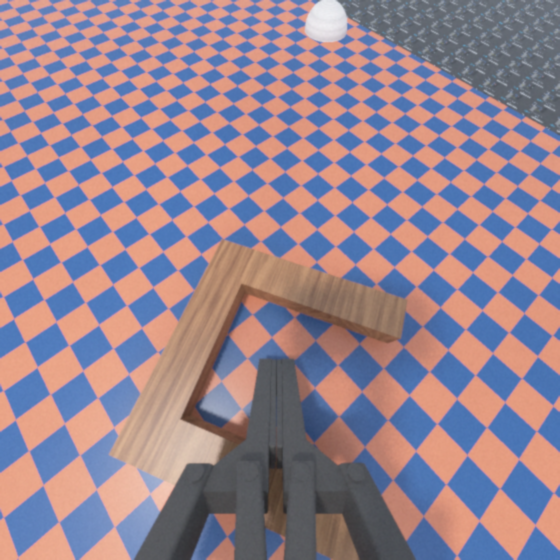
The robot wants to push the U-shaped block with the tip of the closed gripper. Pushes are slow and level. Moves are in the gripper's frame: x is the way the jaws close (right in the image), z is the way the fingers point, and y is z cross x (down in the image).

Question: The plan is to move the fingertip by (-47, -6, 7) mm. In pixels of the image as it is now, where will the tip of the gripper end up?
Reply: (177, 347)

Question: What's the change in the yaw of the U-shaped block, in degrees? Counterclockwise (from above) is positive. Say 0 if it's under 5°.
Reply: 0

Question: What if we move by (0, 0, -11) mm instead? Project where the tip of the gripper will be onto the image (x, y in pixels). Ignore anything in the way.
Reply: (276, 390)

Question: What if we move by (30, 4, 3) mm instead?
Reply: (340, 370)

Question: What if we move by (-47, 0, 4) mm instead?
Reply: (176, 362)

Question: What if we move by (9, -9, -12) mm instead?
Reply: (299, 374)

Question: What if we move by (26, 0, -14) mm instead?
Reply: (339, 395)
